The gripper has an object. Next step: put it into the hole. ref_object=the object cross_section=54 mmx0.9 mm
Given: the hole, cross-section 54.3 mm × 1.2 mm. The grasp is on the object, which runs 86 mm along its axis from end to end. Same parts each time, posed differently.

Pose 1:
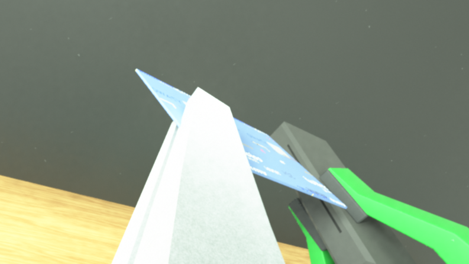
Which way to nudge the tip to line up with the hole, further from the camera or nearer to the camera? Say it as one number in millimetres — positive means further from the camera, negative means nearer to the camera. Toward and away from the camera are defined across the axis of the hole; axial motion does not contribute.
3.6

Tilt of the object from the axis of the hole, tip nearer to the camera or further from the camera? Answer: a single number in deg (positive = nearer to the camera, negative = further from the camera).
-8

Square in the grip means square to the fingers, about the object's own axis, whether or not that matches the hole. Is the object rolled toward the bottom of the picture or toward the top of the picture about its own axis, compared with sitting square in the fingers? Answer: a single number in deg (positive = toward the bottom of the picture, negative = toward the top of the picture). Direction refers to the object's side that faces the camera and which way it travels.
-10
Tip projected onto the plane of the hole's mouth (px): (320, 174)
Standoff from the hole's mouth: 13.4 mm

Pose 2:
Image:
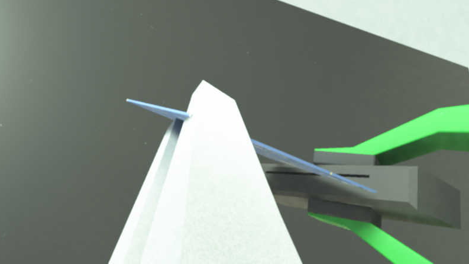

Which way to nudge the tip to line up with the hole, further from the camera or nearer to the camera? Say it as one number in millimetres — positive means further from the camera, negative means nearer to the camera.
6.4

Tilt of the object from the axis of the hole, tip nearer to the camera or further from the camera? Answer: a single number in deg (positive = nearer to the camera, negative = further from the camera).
4

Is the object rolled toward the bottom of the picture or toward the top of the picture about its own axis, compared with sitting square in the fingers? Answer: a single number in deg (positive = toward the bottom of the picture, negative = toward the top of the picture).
-32
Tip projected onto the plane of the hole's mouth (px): (323, 175)
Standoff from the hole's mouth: 2.8 mm

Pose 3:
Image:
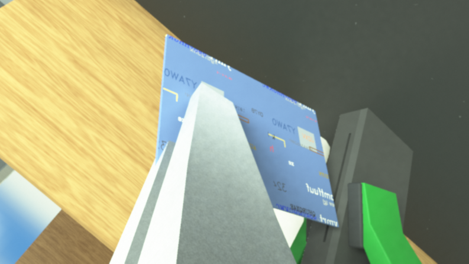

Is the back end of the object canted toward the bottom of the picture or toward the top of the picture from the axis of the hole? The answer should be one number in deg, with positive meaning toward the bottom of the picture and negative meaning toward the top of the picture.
12

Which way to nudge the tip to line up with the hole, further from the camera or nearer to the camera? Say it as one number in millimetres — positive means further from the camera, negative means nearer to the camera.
-1.8

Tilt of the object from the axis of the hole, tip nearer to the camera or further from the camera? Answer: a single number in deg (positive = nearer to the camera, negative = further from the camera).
-14

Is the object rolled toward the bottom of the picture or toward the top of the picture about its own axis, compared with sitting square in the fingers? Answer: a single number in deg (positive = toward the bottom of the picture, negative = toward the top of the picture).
26
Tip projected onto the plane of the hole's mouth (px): (340, 176)
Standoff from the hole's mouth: 10.3 mm

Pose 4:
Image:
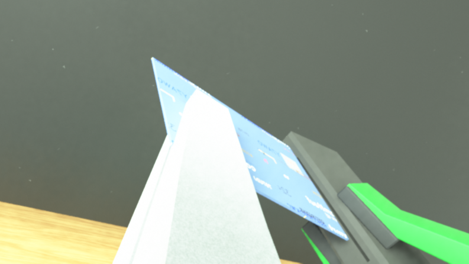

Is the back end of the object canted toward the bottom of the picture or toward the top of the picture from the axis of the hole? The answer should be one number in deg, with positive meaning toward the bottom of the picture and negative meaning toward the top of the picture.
-8

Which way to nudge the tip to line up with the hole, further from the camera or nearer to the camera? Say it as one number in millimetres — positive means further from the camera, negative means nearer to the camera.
-6.7

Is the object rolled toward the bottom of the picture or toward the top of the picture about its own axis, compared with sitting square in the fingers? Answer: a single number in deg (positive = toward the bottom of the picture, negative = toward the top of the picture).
0
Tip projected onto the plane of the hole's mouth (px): (317, 188)
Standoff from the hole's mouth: 2.2 mm
